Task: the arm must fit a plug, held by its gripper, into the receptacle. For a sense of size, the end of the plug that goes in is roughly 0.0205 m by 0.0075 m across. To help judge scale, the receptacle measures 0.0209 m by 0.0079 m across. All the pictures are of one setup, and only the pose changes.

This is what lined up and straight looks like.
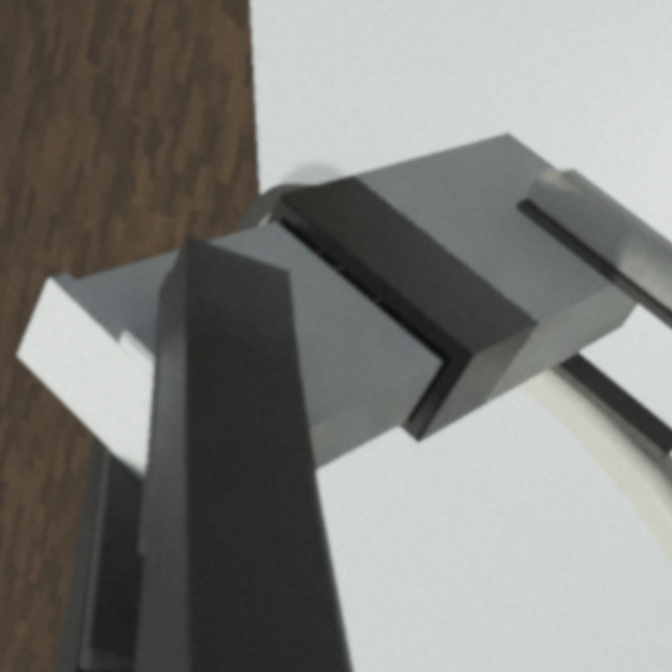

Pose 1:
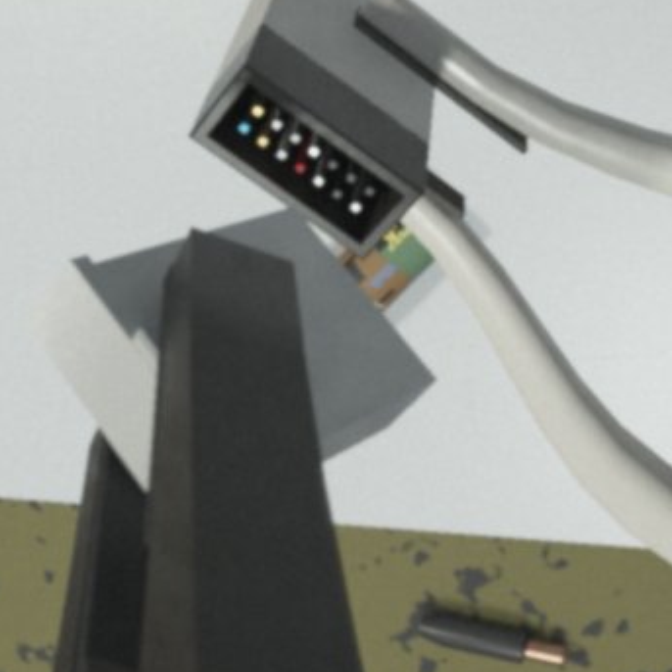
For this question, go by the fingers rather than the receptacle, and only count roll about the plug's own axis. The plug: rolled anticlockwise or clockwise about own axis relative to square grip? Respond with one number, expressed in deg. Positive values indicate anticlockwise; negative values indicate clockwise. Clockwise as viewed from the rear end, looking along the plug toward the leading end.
-12

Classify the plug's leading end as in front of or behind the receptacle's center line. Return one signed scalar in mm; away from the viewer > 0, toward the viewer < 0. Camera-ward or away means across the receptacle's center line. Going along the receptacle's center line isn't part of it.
1.0

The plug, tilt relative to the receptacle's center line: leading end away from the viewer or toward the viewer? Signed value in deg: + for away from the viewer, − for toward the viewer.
8

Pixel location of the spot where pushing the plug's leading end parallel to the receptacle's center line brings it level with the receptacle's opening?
(365, 187)

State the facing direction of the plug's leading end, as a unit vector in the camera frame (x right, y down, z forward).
[0.63, -0.21, 0.75]

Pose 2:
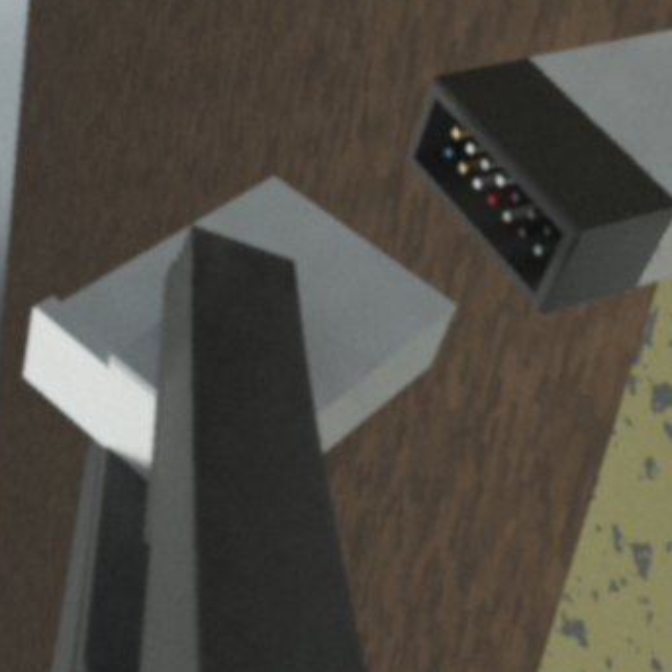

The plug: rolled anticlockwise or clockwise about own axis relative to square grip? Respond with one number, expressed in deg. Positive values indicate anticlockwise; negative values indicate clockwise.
3

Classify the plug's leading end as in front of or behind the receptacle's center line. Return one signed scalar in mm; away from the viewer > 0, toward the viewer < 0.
-3.2

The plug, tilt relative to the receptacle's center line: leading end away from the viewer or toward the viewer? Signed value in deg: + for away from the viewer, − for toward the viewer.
14

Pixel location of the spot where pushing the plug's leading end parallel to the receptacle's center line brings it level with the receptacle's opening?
(514, 226)

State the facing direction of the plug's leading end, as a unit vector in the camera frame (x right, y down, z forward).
[0.66, -0.42, 0.62]
